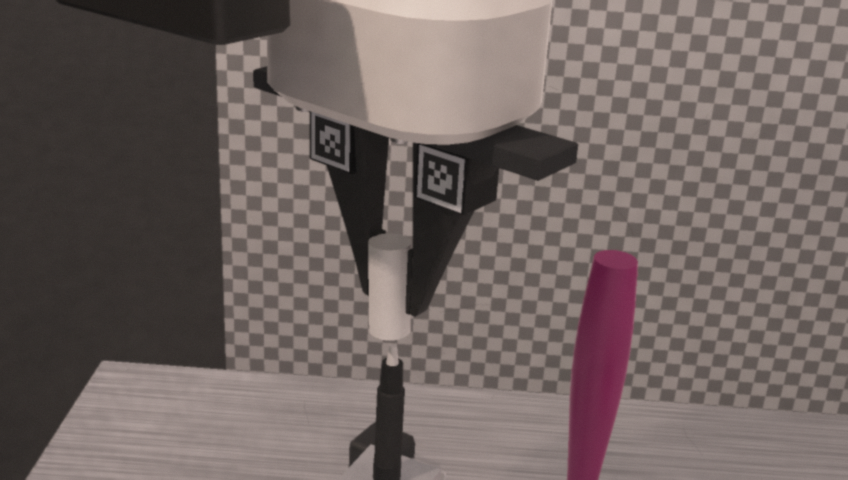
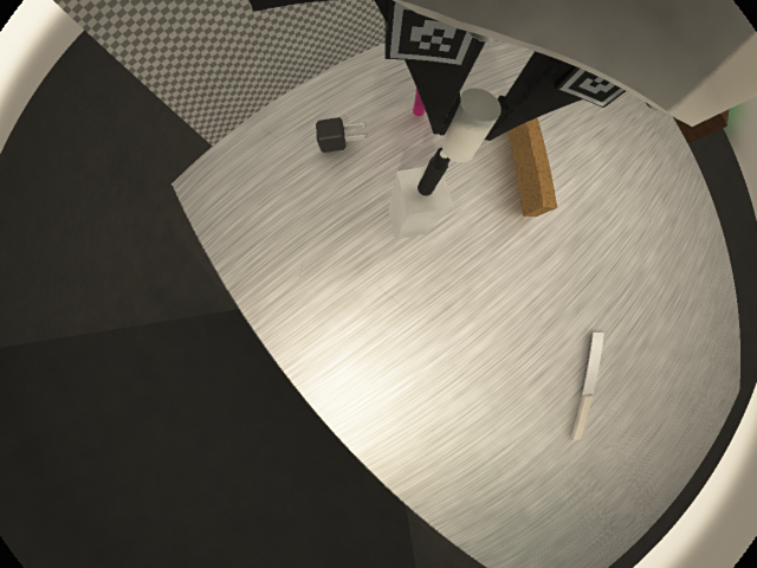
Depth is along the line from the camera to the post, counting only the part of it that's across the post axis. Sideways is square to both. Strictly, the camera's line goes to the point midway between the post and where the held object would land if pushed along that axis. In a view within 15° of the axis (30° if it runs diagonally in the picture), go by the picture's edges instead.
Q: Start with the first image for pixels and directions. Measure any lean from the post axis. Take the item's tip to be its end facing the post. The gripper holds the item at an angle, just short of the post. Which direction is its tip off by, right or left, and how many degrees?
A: Right, 3 degrees
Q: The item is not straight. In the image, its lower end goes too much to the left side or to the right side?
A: right
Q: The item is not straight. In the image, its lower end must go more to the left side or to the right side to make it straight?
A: left
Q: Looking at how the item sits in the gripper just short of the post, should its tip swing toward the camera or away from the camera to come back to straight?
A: Its tip should swing 2° away from the camera.
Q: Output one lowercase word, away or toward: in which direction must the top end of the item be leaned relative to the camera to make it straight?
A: toward
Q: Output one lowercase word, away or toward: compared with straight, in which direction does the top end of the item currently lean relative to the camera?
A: away
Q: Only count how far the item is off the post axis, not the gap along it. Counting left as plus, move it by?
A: -1 mm
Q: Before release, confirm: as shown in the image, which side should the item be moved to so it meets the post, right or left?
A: Right
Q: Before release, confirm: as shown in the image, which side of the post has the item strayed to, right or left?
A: Left
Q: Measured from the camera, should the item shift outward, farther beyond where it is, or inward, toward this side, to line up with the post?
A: Outward
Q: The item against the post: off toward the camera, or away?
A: toward the camera
